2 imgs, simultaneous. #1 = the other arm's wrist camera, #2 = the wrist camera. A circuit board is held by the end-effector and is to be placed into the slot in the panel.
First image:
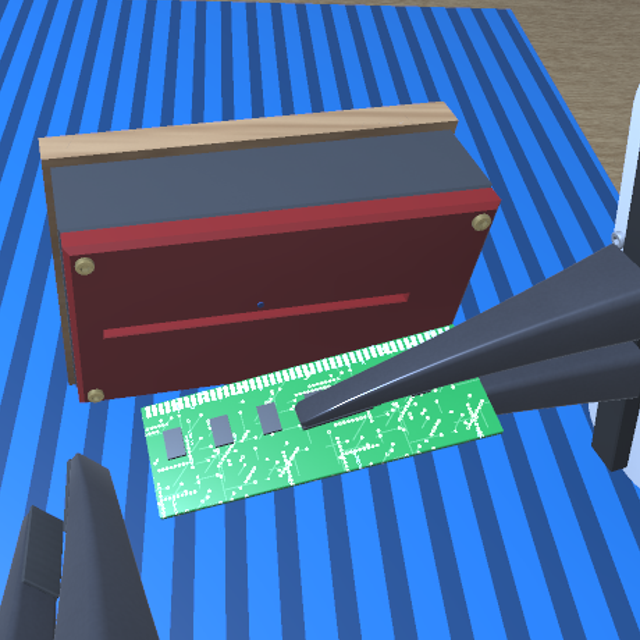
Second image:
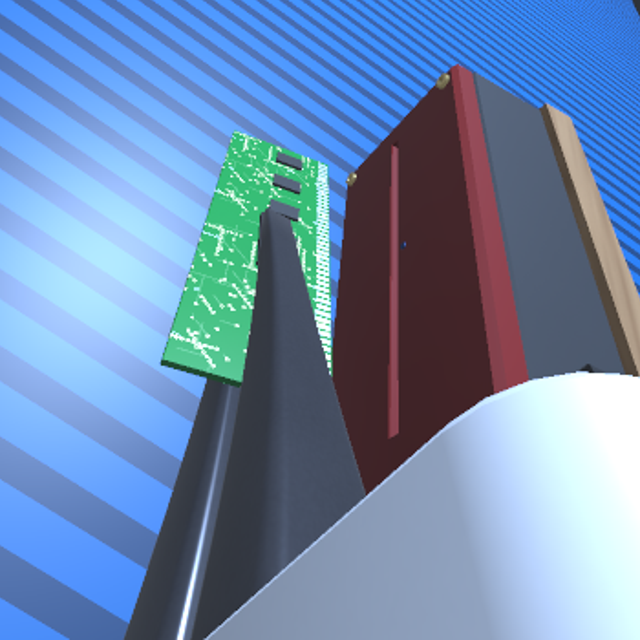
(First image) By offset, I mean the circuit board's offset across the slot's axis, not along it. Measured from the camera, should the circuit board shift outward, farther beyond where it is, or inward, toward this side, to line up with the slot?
Inward
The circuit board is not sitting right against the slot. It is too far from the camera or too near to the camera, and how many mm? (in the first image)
Too far from the camera, by 6 mm.
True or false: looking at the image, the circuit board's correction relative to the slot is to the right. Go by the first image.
False
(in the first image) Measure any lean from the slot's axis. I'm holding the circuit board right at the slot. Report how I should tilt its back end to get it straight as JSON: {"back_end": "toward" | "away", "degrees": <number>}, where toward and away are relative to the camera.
{"back_end": "toward", "degrees": 8}
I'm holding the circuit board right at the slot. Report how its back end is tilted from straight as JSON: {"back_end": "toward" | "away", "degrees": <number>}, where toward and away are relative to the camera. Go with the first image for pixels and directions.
{"back_end": "away", "degrees": 8}
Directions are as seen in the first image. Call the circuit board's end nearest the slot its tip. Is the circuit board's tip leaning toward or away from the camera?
It's leaning toward the camera.
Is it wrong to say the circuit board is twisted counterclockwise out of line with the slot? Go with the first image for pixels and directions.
No
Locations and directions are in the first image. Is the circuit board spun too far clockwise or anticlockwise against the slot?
anticlockwise
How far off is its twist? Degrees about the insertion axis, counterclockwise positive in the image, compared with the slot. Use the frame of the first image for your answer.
+15
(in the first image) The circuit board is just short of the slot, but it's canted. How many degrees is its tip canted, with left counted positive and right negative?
-3°
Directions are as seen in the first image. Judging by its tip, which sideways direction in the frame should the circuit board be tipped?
Left
